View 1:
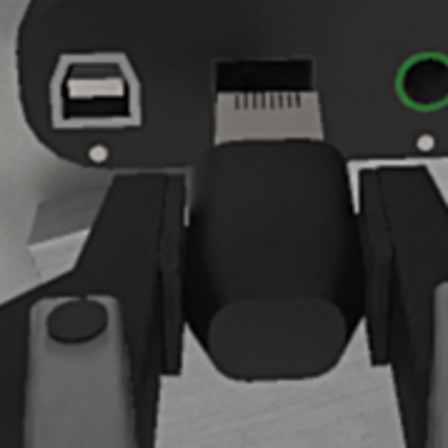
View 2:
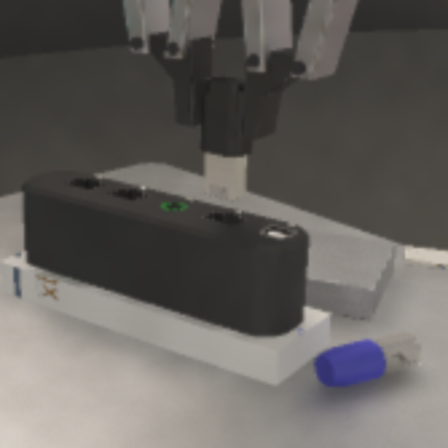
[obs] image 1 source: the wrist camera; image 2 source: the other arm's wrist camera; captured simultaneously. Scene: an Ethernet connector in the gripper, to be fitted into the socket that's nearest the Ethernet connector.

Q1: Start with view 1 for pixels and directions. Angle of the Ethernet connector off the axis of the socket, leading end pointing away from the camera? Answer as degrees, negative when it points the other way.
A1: -0.2

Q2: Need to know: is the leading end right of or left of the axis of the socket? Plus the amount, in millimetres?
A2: Right, 0.2 mm

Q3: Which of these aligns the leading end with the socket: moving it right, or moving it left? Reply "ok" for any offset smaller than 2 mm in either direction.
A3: ok
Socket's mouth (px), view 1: (264, 86)
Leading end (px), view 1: (267, 117)
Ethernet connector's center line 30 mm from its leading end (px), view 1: (274, 276)
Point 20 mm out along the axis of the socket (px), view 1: (268, 171)
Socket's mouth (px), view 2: (224, 218)
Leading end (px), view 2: (224, 195)
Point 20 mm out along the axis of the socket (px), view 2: (226, 161)
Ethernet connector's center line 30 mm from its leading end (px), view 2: (228, 106)
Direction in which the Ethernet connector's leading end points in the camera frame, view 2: [-0.07, 0.90, 0.42]
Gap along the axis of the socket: 8.2 mm
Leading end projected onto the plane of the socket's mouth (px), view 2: (223, 218)
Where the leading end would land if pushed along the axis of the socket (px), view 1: (265, 84)
